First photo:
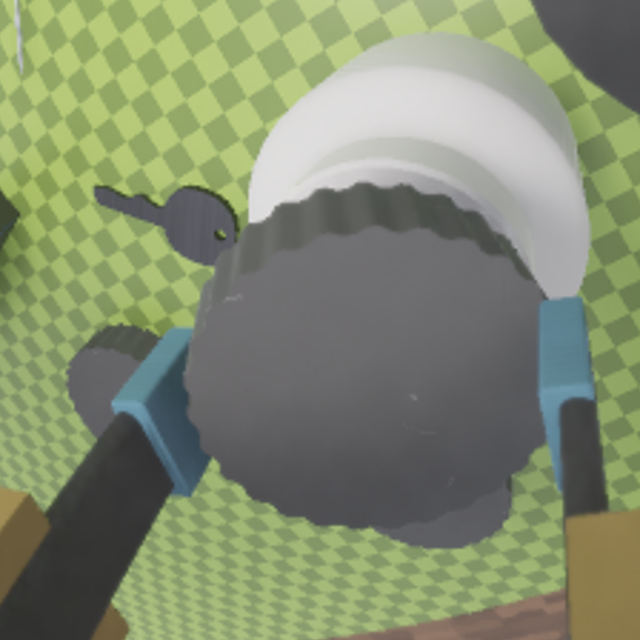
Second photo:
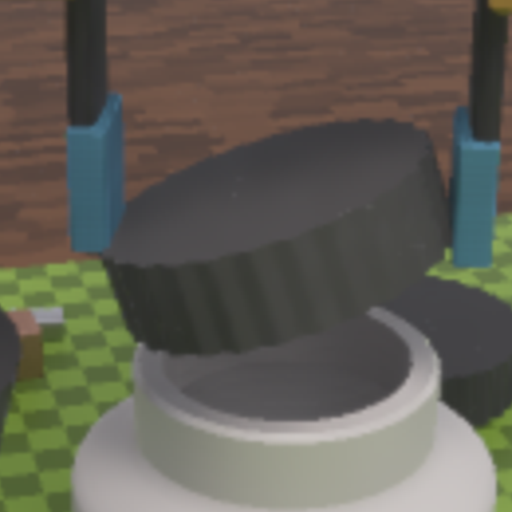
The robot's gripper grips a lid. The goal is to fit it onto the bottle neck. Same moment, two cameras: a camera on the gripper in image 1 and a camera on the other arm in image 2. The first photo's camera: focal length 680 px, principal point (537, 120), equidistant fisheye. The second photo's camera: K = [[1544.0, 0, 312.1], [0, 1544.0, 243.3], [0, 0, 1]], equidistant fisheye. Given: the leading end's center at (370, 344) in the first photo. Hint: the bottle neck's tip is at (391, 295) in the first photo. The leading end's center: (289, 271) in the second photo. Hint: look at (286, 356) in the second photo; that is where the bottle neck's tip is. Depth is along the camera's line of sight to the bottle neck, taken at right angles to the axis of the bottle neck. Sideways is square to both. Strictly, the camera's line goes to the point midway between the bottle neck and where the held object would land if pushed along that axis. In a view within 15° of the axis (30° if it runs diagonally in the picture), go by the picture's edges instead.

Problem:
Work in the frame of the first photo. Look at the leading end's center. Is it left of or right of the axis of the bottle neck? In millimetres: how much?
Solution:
left, 0.4 mm

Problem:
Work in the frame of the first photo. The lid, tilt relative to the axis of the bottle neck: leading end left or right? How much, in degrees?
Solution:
left, 17°

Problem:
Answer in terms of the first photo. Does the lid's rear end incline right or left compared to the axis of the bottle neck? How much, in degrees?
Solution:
right, 17°
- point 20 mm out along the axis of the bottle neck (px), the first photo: (368, 356)
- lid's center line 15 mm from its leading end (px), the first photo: (382, 399)
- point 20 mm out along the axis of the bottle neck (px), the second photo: (288, 253)
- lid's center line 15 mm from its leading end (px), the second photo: (263, 192)
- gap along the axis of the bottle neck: 16.7 mm
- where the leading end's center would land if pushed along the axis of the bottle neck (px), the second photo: (288, 356)
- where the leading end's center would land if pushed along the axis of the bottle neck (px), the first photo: (389, 294)

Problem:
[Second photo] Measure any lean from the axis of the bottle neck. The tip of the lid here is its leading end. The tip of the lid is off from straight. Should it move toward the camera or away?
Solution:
away

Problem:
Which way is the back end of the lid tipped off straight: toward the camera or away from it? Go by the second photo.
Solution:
The back end is tipped away from the camera.
